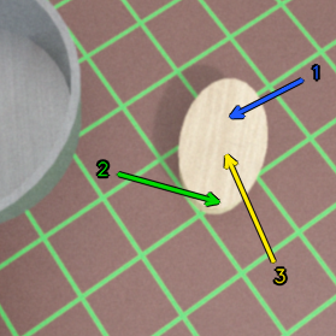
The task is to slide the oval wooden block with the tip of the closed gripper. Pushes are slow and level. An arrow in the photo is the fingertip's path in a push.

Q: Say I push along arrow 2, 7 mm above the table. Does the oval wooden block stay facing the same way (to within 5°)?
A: No.

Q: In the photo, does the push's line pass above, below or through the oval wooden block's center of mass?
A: Below it

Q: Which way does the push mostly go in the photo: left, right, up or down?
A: right
